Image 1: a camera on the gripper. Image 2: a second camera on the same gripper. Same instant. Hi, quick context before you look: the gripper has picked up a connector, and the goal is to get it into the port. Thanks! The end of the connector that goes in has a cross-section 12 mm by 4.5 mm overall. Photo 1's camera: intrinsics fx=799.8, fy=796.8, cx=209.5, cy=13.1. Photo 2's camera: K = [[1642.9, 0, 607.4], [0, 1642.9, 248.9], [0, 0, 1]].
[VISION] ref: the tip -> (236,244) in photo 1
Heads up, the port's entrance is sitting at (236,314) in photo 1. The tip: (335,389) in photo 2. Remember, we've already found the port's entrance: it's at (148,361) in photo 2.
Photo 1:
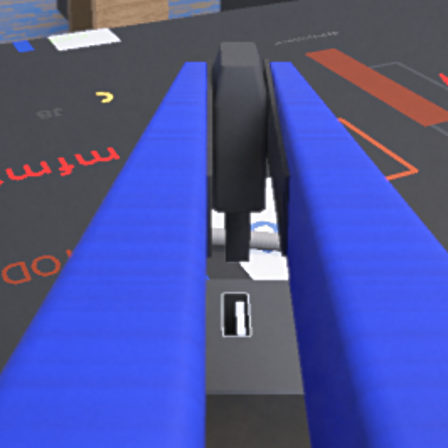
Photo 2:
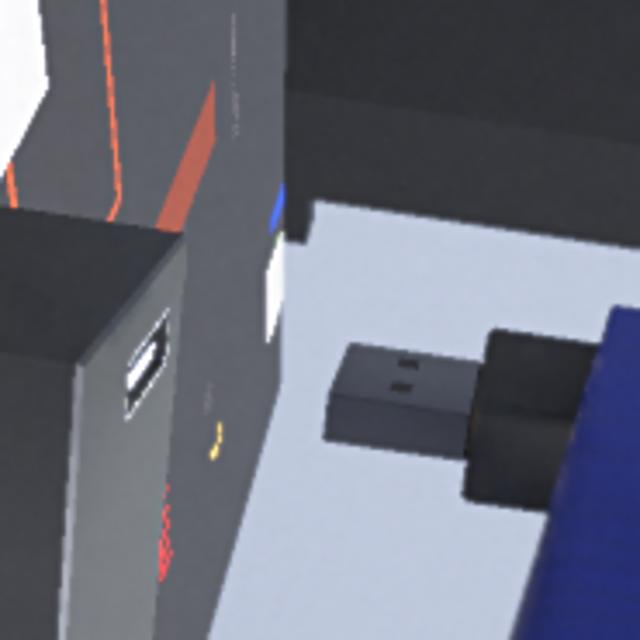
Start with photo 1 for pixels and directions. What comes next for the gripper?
It's lined up and straight, so slide it straight in.
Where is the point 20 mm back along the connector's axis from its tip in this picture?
(237,149)
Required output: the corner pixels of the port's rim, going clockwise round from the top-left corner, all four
(222,293), (247,293), (250,336), (223,336)
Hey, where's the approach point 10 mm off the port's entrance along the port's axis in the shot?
(236,270)
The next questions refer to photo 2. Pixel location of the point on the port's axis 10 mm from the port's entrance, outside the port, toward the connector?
(265,379)
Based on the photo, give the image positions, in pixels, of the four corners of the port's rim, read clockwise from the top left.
(169,309), (164,361), (125,418), (130,362)
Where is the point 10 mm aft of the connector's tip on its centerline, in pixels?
(451,406)
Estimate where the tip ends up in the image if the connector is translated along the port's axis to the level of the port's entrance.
(148,362)
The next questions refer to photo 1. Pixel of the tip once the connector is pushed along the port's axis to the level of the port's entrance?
(235,314)
